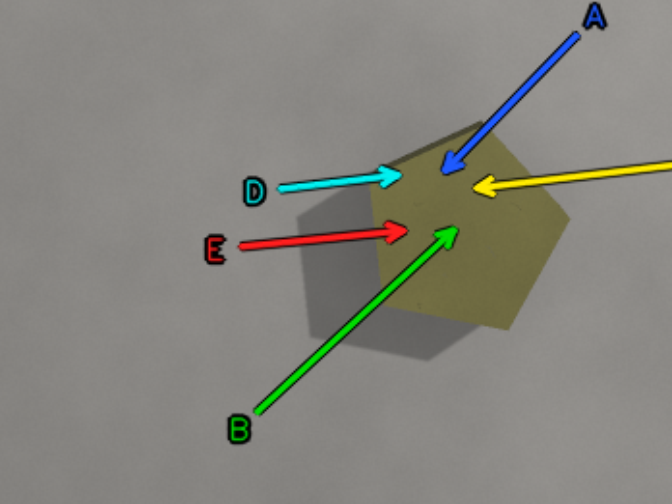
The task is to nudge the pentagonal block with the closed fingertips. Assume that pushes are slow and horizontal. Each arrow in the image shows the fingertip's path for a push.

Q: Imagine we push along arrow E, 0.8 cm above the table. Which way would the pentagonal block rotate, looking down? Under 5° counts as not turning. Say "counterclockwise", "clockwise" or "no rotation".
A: no rotation

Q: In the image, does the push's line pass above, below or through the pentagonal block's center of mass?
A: Through it

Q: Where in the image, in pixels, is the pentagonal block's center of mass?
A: [462, 224]

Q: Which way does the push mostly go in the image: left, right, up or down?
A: right

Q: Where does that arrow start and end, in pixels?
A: From [241, 246] to [403, 230]
